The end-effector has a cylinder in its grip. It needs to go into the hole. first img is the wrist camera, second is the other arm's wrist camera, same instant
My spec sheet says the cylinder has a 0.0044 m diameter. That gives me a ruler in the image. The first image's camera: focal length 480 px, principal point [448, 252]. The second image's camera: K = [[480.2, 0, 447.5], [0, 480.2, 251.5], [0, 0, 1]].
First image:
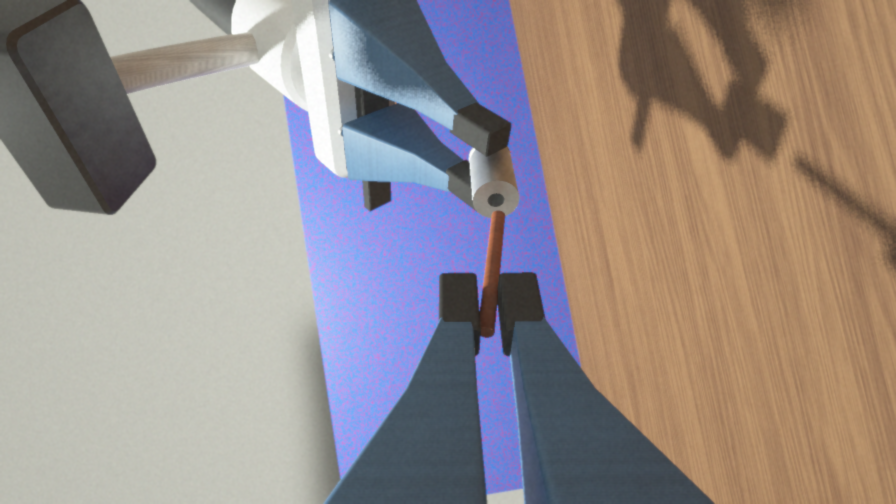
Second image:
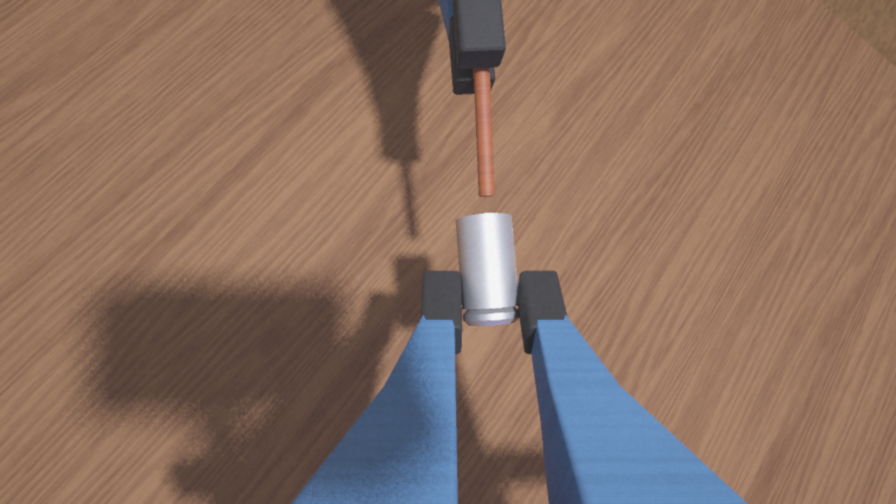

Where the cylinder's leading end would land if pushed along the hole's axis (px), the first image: [496, 203]
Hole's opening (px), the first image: [496, 200]
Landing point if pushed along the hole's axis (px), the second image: [488, 218]
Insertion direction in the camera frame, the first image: [-0.01, -0.67, 0.74]
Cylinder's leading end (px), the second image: [486, 196]
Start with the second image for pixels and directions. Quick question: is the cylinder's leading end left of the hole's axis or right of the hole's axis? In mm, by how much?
Right, 1 mm
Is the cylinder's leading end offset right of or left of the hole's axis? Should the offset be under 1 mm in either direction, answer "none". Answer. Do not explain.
Right
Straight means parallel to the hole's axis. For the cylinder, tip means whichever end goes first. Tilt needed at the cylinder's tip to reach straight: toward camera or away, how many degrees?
Toward, 8°
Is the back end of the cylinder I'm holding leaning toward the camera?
Yes.
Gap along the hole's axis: 6 mm
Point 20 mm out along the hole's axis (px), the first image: [501, 240]
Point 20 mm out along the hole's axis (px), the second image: [477, 146]
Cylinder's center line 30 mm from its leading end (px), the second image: [482, 83]
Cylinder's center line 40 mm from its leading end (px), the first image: [488, 312]
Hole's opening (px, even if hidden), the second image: [483, 218]
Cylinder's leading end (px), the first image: [498, 215]
